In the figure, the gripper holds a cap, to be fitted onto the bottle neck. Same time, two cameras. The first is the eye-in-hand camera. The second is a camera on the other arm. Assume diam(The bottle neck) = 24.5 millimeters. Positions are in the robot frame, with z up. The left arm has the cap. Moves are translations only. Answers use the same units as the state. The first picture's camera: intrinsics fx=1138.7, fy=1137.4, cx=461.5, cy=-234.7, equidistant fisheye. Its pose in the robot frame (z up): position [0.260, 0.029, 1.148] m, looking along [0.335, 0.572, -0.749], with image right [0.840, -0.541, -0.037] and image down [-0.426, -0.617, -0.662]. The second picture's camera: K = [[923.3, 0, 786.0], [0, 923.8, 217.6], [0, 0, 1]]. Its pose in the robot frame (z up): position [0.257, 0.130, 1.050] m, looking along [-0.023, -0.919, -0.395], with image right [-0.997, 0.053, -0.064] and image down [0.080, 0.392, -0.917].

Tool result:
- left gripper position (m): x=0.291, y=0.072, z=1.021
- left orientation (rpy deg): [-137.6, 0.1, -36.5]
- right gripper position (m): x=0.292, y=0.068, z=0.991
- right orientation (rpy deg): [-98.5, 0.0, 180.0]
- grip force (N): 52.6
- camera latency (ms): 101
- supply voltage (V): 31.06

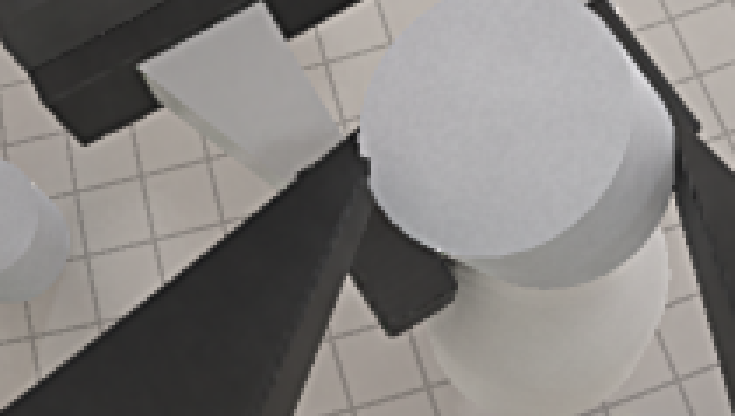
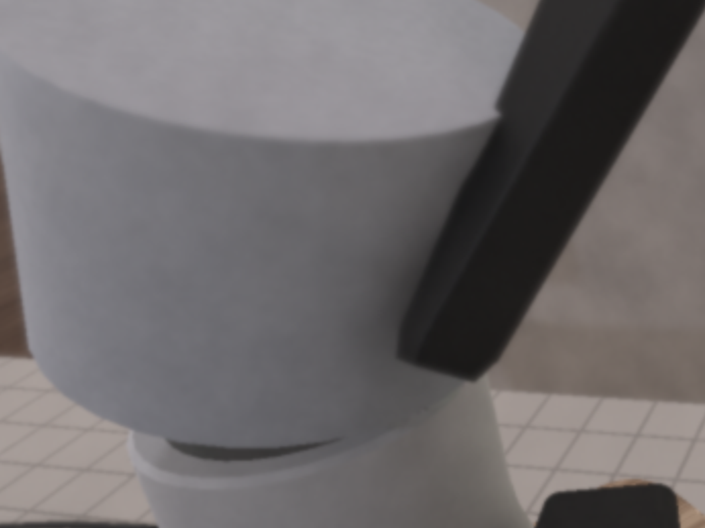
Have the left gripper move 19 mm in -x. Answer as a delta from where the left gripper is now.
x=-0.019, y=0.000, z=0.000

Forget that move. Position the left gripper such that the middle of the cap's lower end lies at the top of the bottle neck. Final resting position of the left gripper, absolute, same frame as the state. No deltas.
x=0.291, y=0.072, z=1.014

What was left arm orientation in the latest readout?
[-137.6, 0.1, -36.5]
